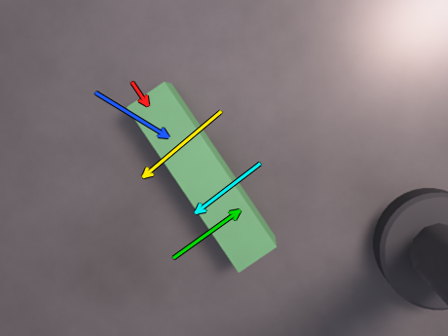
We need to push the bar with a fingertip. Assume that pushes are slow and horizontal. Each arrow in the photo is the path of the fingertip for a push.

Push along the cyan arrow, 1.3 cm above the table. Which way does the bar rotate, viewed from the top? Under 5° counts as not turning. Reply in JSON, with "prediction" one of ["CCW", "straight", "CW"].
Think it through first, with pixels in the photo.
The push goes from (259, 164) to (196, 212).
In the photo, it goes mostly left.
The center of mass is at (203, 174).
The push's line passes below the center of mass.
Pushing left, below the center of mass, turns it clockwise.
Answer: {"prediction": "CW"}
